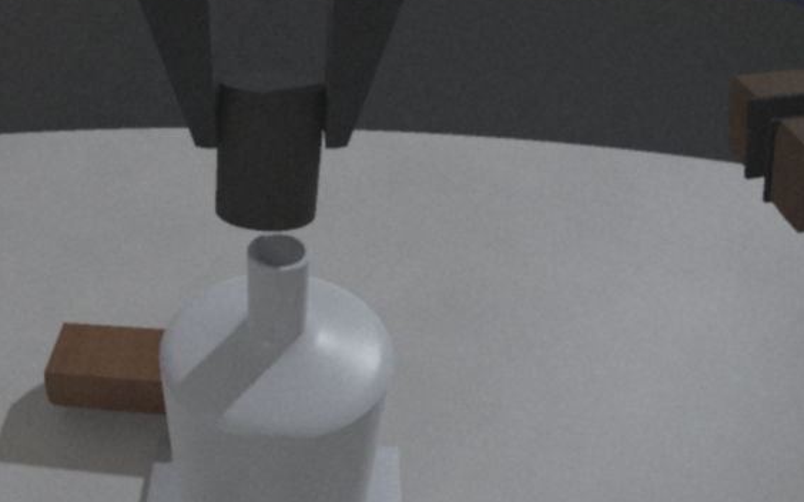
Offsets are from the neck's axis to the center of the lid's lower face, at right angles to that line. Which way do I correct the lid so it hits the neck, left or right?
right

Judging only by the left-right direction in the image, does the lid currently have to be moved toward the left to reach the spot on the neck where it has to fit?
No

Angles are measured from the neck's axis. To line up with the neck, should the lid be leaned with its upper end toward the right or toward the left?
Its upper end should be leaned toward the left.

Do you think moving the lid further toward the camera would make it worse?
No

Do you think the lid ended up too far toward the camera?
No

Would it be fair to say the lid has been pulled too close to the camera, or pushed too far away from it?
pushed

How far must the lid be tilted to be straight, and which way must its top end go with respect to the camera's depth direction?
14 degrees, top end toward the camera
